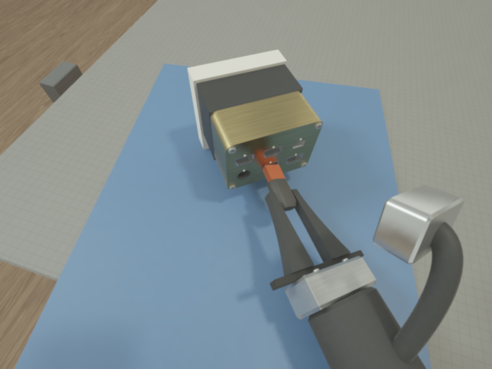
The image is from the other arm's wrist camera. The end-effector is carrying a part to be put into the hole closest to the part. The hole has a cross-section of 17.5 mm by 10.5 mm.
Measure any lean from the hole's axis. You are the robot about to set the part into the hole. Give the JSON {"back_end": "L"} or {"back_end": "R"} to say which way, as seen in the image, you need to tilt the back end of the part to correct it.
{"back_end": "R"}
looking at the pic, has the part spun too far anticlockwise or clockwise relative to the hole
clockwise
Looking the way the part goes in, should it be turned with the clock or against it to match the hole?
Against it
